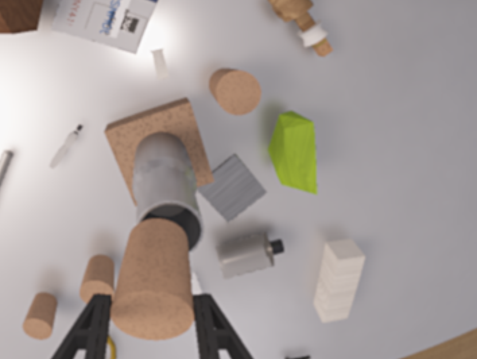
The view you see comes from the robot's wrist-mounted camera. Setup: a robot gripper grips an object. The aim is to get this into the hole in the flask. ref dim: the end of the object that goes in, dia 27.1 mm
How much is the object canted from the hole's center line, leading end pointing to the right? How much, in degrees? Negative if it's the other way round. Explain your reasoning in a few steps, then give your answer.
Leading end at (157, 242)
30 mm back along its center line: (153, 298)
If it were straight, that would be at (160, 289)
The difference has a component of 8.0 px to the left
At about 2.84 px/mm, that's 8.0 / 2.84 = 2.8 mm
Its tail end leans asin(2.8 / 30) = 5° that way, so its leading end points to the right
So: 5

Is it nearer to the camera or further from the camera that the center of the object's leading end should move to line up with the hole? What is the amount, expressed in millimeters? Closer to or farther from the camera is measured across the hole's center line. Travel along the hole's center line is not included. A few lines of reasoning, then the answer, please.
Leading end at (157, 242), hole at (170, 232)
Gap along the axis ≈ 8.1 mm
Pushed straight in, it lands at (157, 231)
Its miss has a component of 1.4 px nearer to the camera
Scale that way ≈ 1.96 px/mm
Offset = 1.4 / 1.96 = 0.7 mm
So: further, 0.7 mm

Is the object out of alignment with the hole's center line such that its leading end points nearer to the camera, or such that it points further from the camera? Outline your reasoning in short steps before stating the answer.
If it were straight, the object would be seen about 33° from end-on
It's seen about 42° from end-on
Its tail end leans 42 - 33 = 9° further from the camera, so its leading end points nearer to the camera
So: nearer

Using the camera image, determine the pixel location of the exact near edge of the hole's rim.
(167, 204)

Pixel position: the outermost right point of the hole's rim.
(201, 229)

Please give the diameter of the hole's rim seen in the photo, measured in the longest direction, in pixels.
62 px

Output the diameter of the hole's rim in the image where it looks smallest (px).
53 px
